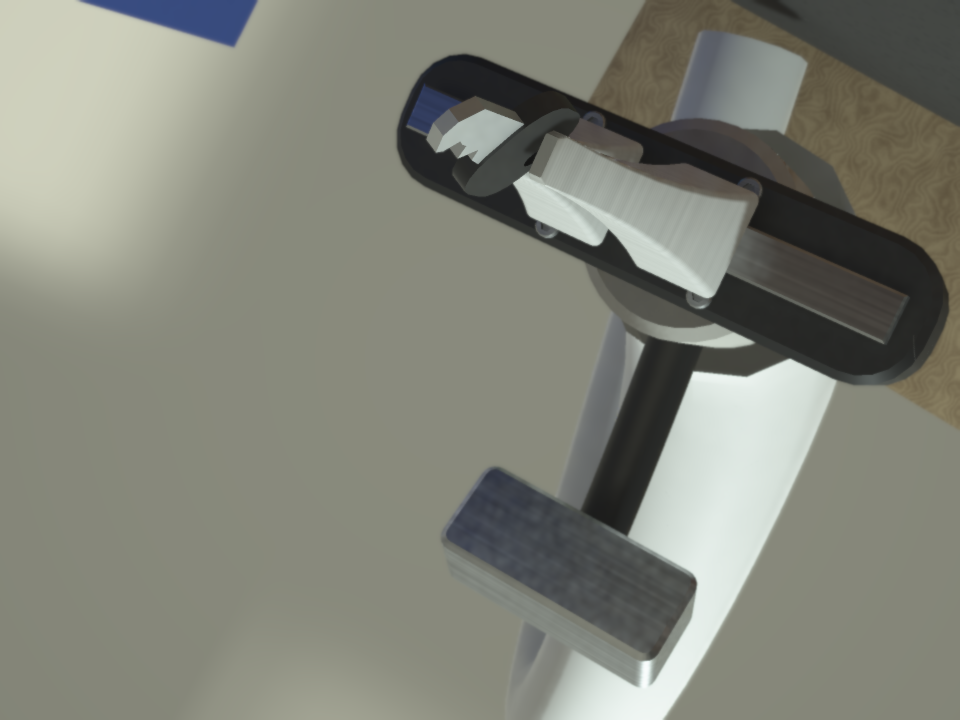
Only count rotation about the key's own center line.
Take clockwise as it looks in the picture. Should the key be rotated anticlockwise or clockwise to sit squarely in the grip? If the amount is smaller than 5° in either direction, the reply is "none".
Anticlockwise
